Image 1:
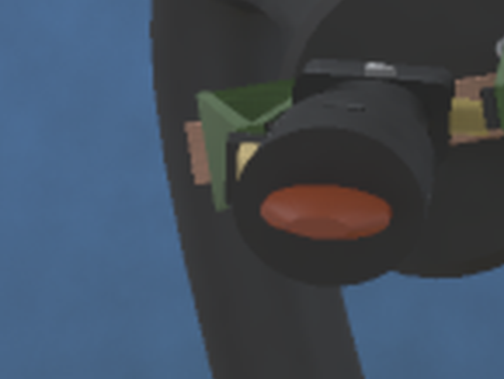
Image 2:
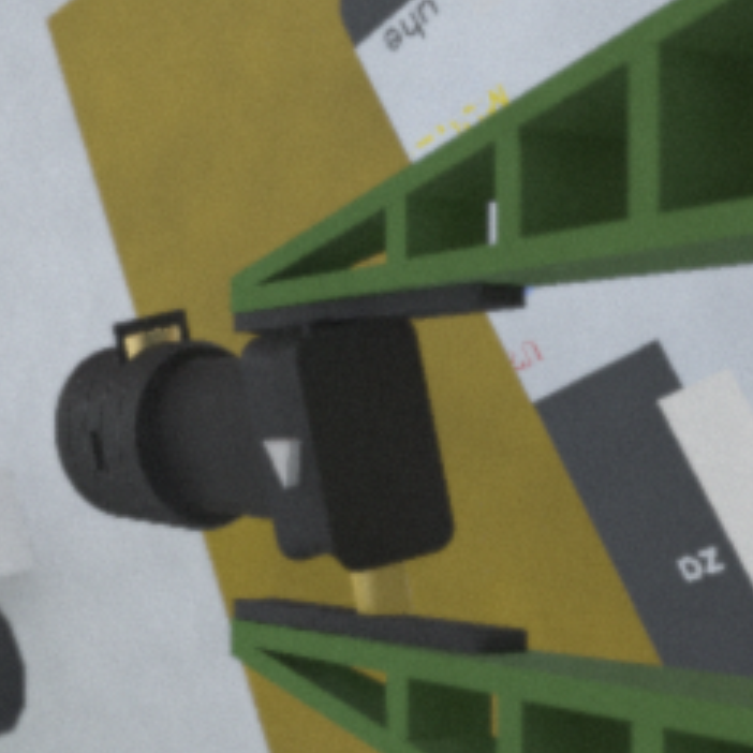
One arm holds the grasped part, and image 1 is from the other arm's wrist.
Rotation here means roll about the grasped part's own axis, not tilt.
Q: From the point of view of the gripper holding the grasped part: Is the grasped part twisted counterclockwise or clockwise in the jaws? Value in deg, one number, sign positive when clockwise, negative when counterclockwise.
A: -13.3

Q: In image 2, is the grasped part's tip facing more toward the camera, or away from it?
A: away

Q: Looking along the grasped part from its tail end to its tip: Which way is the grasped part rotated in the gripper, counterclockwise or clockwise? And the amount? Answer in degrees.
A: 13.3° counterclockwise

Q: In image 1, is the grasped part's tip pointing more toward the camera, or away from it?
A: toward

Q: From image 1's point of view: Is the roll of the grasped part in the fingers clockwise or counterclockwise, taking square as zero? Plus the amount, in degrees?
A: 13.3° clockwise
